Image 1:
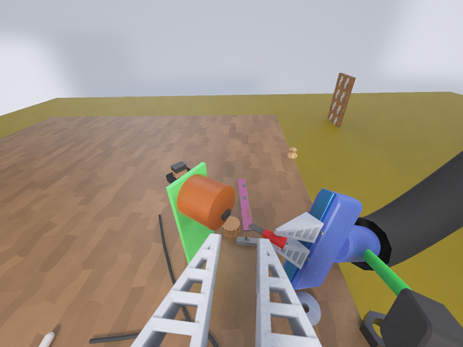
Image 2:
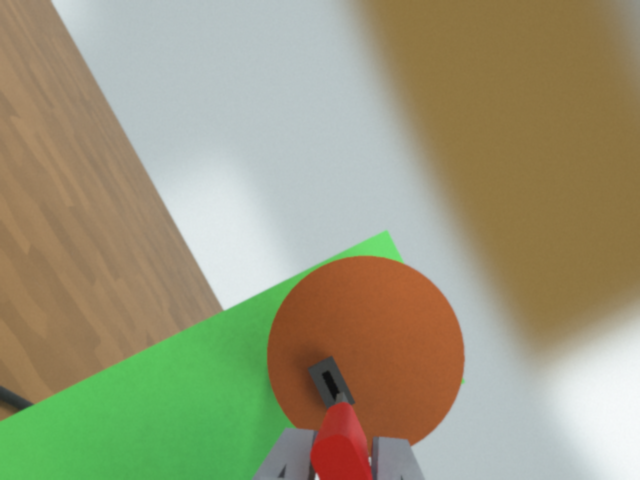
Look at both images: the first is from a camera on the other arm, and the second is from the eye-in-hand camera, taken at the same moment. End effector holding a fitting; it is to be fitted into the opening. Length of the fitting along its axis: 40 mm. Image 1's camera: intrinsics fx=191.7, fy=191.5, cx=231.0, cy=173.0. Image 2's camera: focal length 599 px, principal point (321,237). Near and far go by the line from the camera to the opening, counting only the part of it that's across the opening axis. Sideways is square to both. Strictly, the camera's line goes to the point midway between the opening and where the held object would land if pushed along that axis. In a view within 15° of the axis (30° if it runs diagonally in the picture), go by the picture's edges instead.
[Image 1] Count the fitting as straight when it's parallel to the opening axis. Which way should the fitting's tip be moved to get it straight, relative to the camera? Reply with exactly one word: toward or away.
away
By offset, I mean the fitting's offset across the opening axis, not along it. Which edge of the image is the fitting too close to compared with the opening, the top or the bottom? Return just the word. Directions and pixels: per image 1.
top
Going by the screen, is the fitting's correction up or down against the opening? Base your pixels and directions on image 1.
The correction is down on the screen.
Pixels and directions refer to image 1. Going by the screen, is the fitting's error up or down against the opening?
The error is up on the screen.
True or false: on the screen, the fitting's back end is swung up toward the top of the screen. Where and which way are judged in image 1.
False
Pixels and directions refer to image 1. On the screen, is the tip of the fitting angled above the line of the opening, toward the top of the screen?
Yes
